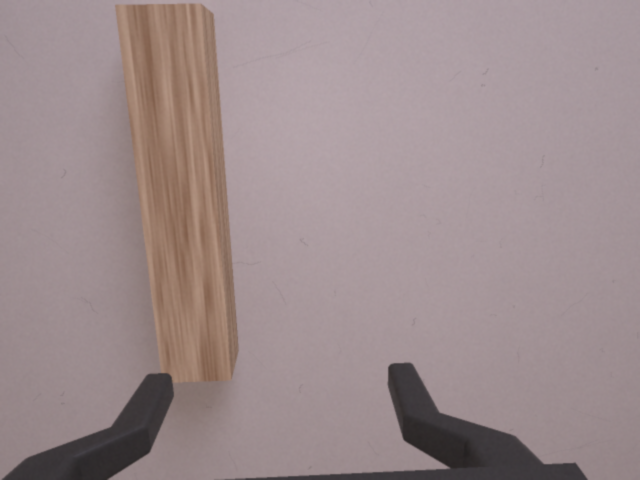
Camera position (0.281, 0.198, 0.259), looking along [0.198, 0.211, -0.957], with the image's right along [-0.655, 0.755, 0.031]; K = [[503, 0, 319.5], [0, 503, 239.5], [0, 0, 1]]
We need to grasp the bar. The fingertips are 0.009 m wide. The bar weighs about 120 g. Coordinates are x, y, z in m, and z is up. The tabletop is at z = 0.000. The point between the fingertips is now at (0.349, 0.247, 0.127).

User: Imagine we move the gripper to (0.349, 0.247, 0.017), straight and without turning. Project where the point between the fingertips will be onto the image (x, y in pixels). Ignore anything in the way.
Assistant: (290, 260)

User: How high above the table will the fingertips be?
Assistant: 0.017 m

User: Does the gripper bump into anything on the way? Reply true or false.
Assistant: true
